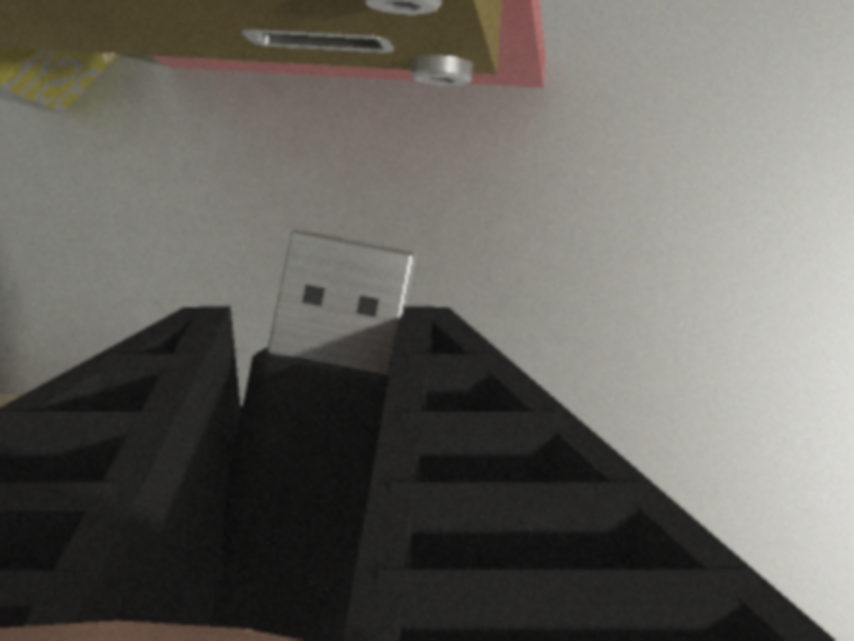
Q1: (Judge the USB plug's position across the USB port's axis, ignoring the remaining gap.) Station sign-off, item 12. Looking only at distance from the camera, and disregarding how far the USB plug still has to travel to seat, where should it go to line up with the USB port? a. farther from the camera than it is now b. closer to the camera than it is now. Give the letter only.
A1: a
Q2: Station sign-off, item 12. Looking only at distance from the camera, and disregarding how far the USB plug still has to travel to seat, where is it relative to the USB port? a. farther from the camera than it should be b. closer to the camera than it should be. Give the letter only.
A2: b
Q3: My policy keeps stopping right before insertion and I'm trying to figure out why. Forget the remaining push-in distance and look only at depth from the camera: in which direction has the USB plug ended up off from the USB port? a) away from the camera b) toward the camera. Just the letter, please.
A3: b
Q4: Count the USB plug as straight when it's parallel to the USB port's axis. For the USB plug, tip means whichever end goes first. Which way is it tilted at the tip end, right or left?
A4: right
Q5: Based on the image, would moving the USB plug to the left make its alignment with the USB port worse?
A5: No
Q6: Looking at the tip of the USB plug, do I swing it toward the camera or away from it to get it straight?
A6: Away
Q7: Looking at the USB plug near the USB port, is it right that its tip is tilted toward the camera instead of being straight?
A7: Yes
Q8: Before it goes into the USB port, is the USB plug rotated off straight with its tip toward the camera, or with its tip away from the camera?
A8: It's rotated with its tip toward the camera.
